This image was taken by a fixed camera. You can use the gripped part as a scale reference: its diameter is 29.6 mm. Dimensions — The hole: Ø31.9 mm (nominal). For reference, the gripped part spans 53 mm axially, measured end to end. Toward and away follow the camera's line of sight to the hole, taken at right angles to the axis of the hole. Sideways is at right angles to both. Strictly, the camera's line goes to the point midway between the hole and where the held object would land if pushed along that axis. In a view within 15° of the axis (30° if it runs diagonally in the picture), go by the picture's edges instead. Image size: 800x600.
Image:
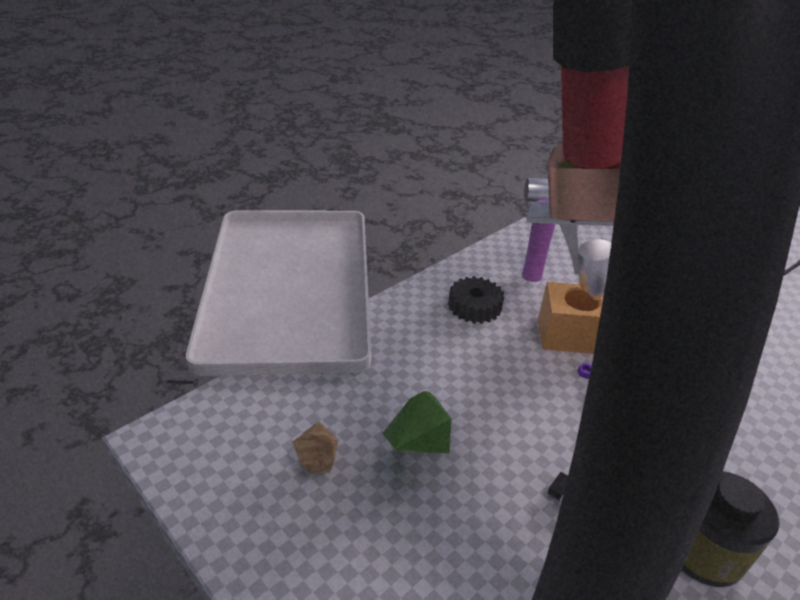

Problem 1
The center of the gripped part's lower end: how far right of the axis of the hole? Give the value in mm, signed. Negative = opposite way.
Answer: 10.8

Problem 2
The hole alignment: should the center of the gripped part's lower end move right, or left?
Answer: Left

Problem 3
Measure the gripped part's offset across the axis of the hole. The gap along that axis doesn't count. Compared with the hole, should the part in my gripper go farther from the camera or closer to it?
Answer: It should go farther from the camera.

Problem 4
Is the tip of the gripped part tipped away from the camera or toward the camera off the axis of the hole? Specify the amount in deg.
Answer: Away, 6°

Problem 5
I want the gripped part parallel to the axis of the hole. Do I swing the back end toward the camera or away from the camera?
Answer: Away
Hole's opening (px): [582, 298]
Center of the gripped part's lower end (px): [595, 296]
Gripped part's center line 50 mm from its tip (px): [596, 252]
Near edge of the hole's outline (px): [579, 308]
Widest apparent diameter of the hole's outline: 35 px
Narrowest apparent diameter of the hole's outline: 20 px
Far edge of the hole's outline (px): [585, 289]
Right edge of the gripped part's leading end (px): [601, 297]
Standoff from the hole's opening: 12.6 mm
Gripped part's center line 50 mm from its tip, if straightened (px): [609, 250]
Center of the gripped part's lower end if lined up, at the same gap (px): [585, 288]
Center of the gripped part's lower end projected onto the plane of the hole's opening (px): [592, 307]
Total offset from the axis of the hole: 13.6 mm
